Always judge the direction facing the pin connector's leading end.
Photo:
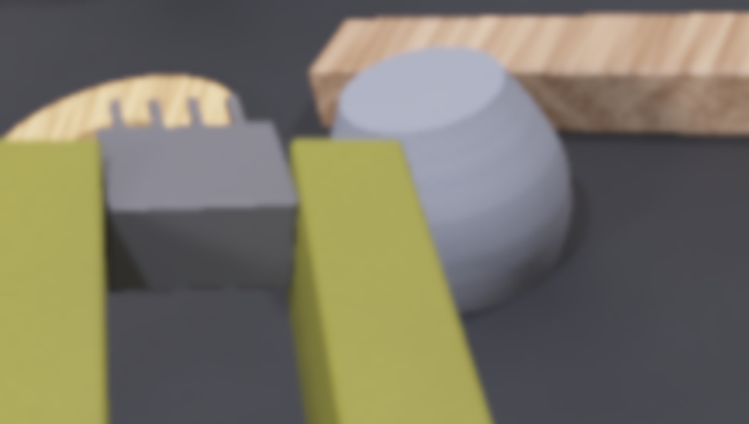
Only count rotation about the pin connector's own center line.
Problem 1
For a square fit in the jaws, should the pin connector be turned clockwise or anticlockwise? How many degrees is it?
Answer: Anticlockwise, 0.3 deg
